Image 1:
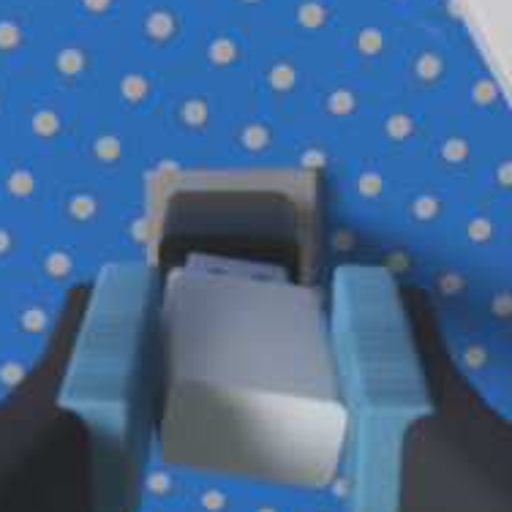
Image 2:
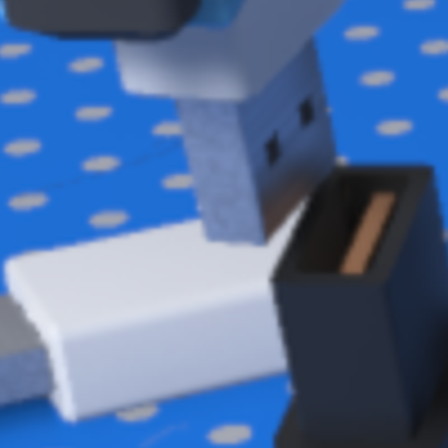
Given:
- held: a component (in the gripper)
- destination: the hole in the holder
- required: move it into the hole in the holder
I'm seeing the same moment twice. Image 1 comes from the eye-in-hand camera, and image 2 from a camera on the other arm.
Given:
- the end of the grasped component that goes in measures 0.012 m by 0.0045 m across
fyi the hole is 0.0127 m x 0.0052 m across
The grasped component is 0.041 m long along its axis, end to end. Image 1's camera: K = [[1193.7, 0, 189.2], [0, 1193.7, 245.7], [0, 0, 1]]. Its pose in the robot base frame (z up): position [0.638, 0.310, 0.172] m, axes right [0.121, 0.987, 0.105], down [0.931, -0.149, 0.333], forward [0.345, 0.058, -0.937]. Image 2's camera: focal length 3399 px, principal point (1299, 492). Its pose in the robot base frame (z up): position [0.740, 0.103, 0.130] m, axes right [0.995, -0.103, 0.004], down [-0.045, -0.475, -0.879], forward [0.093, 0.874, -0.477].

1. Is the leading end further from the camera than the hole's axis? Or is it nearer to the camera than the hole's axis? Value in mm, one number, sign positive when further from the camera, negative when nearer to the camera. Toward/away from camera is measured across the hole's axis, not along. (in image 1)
-5.4
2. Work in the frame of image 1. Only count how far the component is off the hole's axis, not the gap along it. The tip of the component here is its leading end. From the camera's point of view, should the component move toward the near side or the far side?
Toward the far side.
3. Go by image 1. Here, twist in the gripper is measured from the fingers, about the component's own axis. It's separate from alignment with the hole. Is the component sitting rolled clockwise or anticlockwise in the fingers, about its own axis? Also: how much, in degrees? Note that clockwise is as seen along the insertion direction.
10 degrees clockwise
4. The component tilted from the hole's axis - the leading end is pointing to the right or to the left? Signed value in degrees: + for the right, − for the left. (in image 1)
-2
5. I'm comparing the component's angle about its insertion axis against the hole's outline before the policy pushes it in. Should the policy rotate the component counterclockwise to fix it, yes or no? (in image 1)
Yes.
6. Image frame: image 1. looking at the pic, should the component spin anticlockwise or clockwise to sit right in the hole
anticlockwise
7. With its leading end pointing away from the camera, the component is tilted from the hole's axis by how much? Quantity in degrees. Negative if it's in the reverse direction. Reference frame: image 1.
+1
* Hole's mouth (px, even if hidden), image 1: (228, 313)
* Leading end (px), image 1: (234, 276)
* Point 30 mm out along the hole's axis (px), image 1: (227, 427)
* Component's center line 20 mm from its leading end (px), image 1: (241, 340)
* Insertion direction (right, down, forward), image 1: [0.03, -0.34, 0.94]
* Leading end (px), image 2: (274, 202)
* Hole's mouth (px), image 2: (353, 222)
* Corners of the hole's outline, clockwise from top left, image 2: (338, 173), (412, 174), (369, 272), (292, 272)
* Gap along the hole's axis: 1.2 mm
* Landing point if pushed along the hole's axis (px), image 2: (277, 216)
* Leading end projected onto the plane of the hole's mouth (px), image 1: (234, 273)
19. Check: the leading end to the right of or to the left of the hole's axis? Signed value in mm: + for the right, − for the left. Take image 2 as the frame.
-4.9
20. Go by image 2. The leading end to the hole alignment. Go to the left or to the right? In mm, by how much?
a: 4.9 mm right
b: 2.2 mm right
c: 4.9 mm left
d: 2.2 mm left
a
